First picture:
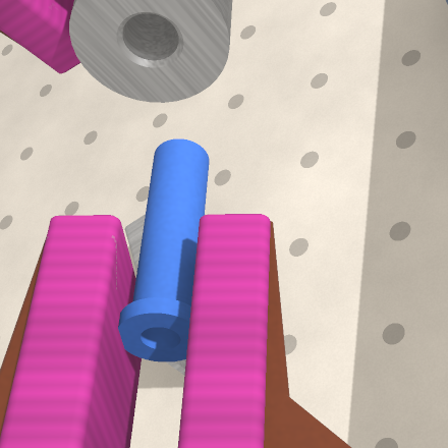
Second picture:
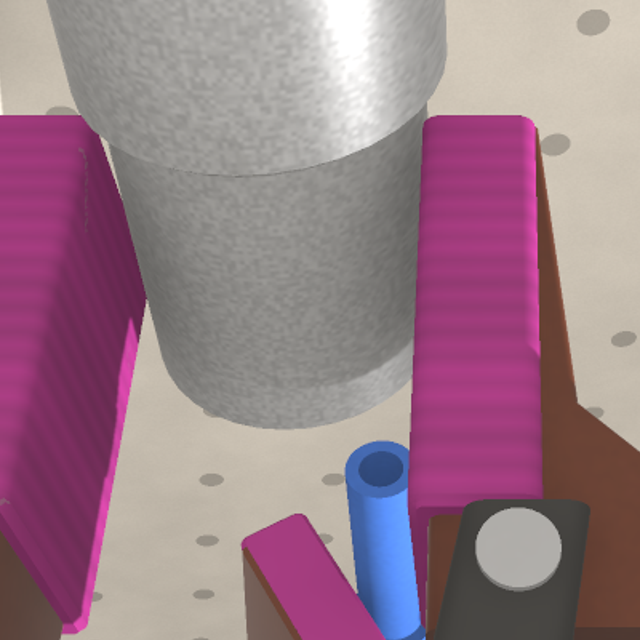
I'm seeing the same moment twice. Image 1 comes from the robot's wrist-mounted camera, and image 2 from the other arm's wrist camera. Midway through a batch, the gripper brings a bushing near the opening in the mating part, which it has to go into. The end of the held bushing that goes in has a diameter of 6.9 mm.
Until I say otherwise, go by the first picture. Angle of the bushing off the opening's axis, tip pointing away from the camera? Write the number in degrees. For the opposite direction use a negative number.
0
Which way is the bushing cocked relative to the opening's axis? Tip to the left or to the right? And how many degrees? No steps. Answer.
1° right
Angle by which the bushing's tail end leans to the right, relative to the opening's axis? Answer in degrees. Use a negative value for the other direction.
-1
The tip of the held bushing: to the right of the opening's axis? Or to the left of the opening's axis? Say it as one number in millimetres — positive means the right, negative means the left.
6.0
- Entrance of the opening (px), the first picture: [150, 40]
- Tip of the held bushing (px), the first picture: [181, 159]
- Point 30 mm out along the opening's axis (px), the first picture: [127, 194]
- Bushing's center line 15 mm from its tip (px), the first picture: [170, 250]
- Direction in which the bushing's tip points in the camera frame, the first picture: [0.01, -0.80, 0.59]
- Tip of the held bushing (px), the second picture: [381, 468]
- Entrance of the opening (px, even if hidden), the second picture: [299, 322]
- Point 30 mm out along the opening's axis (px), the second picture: [330, 535]
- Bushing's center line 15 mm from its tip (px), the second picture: [387, 559]
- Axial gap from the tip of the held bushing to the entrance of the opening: 23.9 mm
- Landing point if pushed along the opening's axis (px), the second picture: [364, 293]
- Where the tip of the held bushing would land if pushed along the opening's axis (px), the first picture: [193, 40]
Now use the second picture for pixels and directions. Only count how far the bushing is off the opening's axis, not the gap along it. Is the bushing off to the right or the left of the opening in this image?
The right
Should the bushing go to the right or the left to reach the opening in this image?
The left
